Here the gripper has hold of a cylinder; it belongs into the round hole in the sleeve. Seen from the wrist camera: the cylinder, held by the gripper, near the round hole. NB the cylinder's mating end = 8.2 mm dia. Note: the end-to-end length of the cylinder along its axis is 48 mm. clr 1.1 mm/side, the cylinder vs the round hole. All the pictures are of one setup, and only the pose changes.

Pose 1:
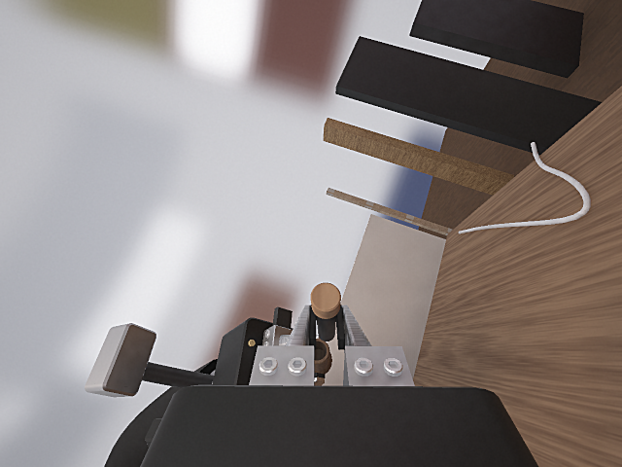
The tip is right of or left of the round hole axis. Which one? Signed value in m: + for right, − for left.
0.0053
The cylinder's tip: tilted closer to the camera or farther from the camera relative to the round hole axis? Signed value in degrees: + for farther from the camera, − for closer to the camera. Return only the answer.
4
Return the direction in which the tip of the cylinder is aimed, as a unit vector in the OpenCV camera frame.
[0.05, 0.54, 0.84]
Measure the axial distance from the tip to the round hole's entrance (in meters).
0.0290

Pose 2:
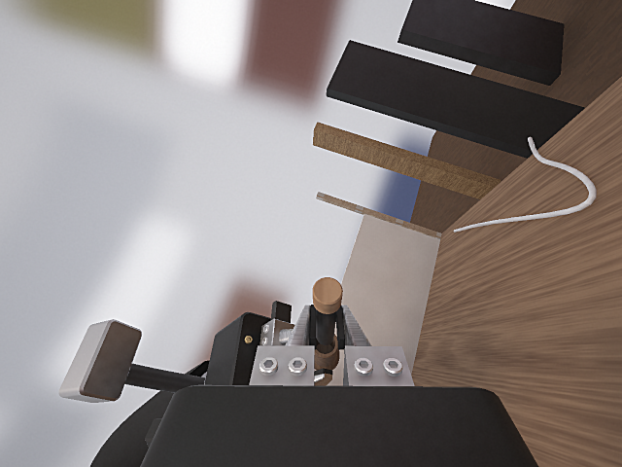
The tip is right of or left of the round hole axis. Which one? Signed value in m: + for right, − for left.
0.0000
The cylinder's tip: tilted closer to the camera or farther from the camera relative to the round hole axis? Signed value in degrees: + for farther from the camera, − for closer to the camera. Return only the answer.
0
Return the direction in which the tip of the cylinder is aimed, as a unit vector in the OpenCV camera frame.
[0.02, 0.61, 0.79]
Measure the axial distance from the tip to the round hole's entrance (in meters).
0.0089

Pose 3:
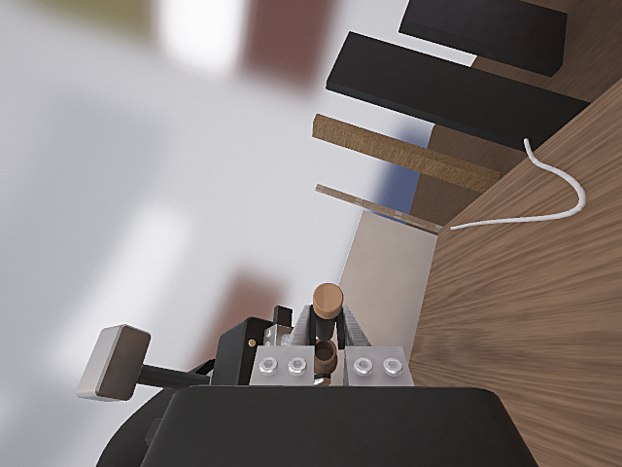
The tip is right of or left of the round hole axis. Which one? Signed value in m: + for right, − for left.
-0.0002
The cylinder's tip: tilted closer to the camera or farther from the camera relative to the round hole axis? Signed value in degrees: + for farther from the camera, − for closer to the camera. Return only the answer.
3
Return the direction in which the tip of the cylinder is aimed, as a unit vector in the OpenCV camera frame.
[0.01, 0.53, 0.85]
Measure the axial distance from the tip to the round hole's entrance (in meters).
0.0236

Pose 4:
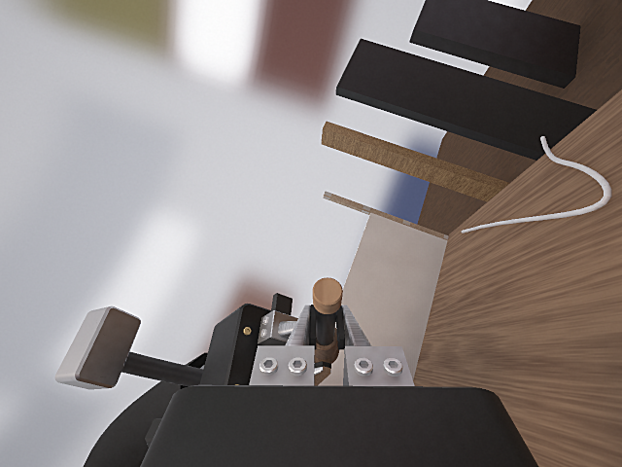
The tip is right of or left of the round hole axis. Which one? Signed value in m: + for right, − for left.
0.0005
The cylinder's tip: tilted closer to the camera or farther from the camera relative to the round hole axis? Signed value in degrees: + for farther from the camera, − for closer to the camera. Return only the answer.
0
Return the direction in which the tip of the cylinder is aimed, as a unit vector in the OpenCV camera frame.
[0.02, 0.60, 0.80]
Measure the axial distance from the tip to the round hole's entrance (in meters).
0.0017

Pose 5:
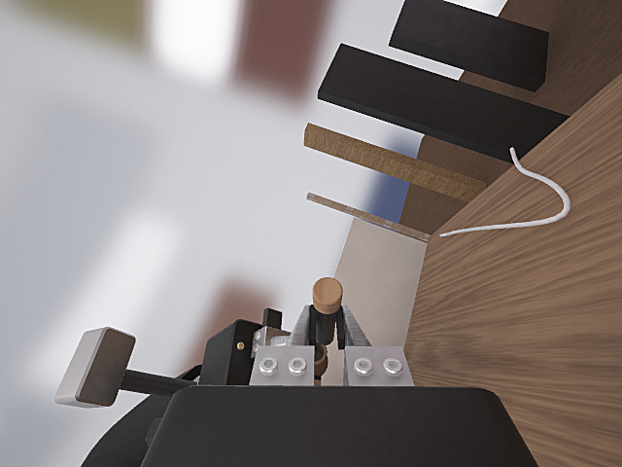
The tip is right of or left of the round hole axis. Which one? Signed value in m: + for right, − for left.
0.0047
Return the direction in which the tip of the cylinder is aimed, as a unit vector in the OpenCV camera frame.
[0.02, 0.61, 0.79]
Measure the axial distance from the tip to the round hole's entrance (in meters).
0.0211

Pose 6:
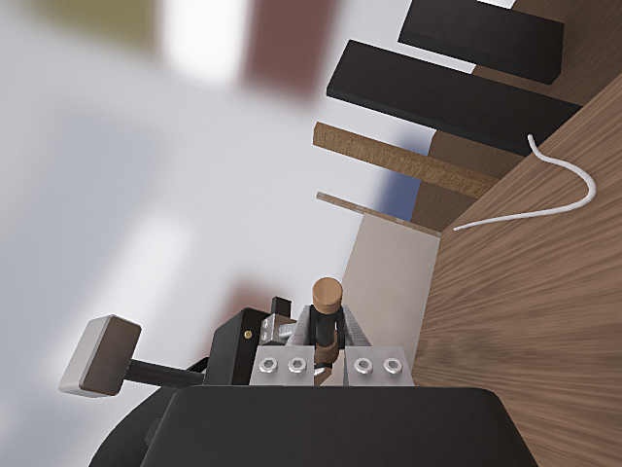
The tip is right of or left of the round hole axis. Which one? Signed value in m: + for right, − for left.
0.0003
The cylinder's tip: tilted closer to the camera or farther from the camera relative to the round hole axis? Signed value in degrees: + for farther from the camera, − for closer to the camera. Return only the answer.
0
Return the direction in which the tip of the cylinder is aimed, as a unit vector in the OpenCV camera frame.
[0.02, 0.61, 0.79]
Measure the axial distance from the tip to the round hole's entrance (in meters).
0.0067

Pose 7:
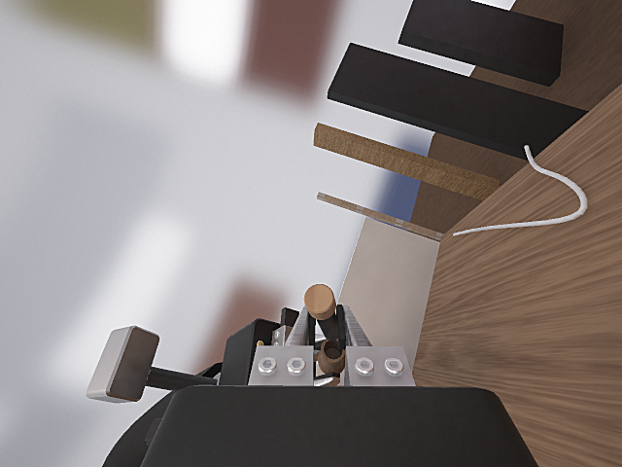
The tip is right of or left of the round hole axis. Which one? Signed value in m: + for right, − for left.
-0.0016
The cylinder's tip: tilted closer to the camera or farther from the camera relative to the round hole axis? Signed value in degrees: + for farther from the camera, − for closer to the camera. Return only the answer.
7
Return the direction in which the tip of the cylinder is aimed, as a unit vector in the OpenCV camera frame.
[0.15, 0.52, 0.84]
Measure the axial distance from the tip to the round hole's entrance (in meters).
0.0259

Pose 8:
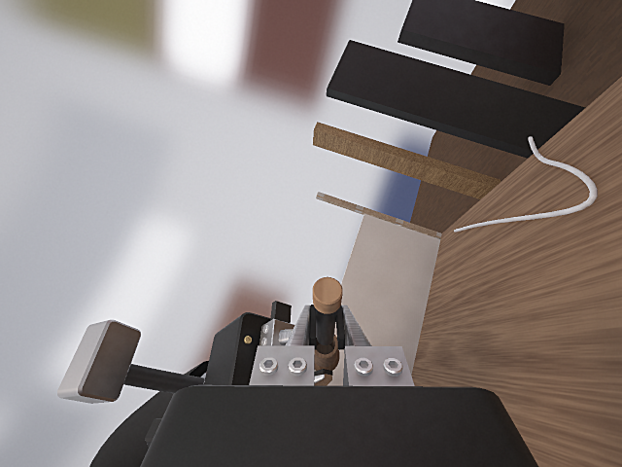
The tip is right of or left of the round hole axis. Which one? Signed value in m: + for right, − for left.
0.0001
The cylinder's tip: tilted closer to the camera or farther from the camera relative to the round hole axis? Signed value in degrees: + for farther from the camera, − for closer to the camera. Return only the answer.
0
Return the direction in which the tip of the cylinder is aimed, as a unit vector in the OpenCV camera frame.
[0.02, 0.61, 0.79]
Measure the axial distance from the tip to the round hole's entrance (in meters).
0.0079
